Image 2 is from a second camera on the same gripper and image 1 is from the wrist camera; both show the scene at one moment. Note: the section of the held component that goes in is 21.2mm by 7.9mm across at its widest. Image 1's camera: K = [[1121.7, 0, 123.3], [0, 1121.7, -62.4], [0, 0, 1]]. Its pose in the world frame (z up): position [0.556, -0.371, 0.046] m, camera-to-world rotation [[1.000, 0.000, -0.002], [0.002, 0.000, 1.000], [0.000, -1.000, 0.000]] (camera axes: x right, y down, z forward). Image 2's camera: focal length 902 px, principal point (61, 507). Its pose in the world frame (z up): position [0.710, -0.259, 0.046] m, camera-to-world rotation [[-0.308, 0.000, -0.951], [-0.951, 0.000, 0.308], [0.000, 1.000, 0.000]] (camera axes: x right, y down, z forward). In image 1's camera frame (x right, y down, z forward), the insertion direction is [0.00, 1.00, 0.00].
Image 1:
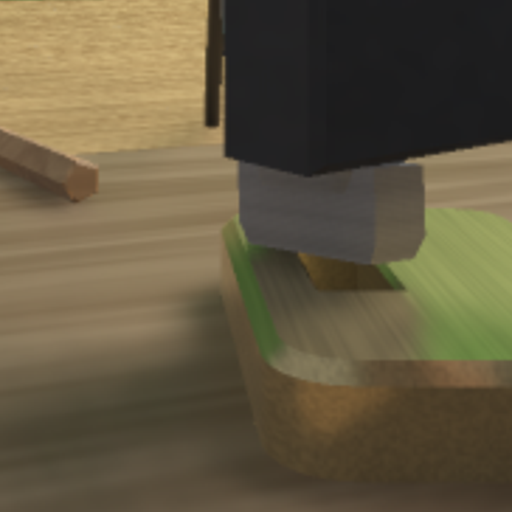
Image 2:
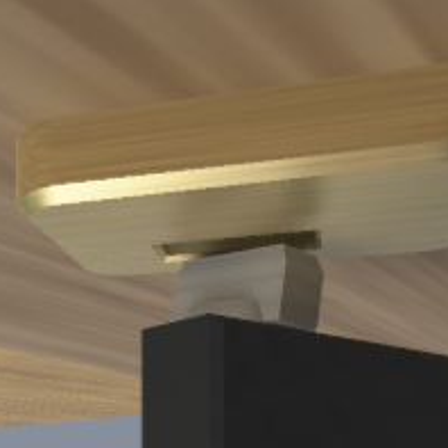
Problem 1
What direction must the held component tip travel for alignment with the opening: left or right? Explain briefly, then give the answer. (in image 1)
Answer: Tip at (328, 250), opening at (340, 258)
Gap along the axis ≈ 1.3 mm
Pushed straight in, it lands at (328, 262)
Its miss has a component of 12.2 px left
Scale that way ≈ 8.97 px/mm
Offset = 12.2 / 8.97 = 1.4 mm
Final answer: right
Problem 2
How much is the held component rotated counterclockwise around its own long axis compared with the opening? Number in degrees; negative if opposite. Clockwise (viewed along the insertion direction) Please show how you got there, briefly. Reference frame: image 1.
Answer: Across its tip, its midline runs from (270, 240) to (392, 262)
Matched to the opening, that would run from (314, 238) to (344, 264)
So it's rolled about 36° counterclockwise
Final answer: 36
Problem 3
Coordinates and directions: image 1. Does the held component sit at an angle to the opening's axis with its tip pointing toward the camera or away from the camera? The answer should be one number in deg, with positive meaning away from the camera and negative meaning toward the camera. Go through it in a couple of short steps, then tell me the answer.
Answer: Tip at (328, 250)
10 mm back along its center line: (326, 160)
If it were straight, that would be at (328, 162)
The difference has a component of 2.1 px away from the camera
At about 1.73 px/mm, that's 2.1 / 1.73 = 1.2 mm
Its rear end leans asin(1.2 / 10) = 7° that way, so its tip points toward the camera
Final answer: -7
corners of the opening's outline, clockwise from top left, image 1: (290, 234), (356, 234), (399, 288), (320, 288)
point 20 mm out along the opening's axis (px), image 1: (340, 83)
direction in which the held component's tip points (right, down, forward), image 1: [0.00, 0.99, -0.12]
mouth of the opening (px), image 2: (236, 247)
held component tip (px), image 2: (248, 258)
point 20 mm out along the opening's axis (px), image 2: (236, 389)
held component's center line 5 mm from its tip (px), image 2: (243, 293)
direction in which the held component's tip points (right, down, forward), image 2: [0.12, -0.99, -0.04]
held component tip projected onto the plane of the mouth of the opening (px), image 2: (248, 249)
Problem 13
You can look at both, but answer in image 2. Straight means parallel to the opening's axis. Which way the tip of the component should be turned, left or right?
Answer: It should be turned to the left.
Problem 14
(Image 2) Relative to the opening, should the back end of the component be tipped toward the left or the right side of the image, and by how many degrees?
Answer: Toward the right side, 7 degrees
